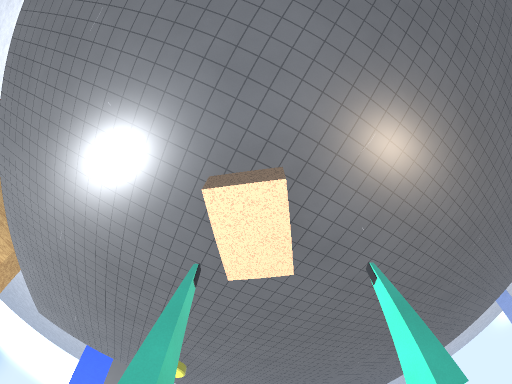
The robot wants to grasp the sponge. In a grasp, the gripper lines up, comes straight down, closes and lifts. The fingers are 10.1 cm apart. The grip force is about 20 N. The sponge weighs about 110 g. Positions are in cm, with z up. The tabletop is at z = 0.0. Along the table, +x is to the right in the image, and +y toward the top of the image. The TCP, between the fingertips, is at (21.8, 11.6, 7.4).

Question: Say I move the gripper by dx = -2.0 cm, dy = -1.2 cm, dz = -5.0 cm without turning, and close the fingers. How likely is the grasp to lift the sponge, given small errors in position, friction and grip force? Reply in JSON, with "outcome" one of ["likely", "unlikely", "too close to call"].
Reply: {"outcome": "too close to call"}
